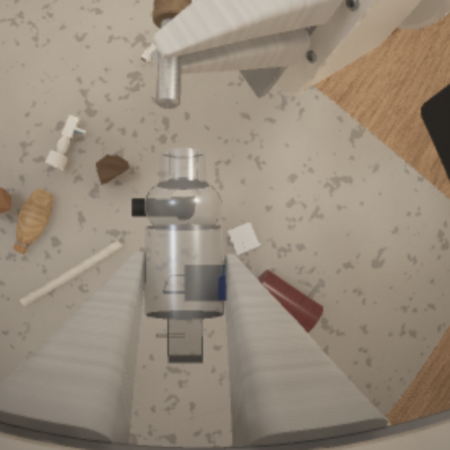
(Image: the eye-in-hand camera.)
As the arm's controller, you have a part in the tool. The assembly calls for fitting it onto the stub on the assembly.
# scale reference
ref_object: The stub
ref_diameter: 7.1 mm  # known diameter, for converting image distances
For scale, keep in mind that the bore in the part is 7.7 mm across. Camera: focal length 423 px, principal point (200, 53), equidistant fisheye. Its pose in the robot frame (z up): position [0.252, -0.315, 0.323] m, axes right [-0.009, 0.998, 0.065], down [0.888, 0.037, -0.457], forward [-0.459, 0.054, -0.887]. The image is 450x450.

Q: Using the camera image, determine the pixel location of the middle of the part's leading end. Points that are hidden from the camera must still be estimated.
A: (183, 153)
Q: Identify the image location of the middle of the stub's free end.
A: (167, 105)
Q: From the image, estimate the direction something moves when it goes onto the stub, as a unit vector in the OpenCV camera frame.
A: [0.01, -0.88, 0.47]
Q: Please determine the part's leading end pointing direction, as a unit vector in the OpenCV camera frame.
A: [-0.02, -0.88, 0.47]
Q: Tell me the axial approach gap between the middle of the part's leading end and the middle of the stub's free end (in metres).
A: 0.0146
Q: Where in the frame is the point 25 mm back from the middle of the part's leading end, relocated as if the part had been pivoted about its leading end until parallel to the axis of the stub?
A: (181, 246)
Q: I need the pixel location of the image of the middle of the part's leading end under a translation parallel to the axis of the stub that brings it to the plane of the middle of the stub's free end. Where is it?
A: (184, 102)
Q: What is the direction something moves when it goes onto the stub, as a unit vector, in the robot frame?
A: [-1.00, 0.00, -0.02]
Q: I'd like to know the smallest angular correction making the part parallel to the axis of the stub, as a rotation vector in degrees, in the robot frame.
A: [0, 0, -1]
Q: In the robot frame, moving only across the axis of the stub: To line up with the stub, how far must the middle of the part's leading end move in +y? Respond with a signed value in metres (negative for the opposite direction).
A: -0.0046
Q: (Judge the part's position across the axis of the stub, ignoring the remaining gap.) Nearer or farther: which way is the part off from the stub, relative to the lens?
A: Nearer
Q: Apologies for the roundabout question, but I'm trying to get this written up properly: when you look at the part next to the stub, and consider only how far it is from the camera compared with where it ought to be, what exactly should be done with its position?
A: Move it farther from the camera
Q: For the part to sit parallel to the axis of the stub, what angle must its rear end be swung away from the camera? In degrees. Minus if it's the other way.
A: 0
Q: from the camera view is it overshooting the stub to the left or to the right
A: to the right
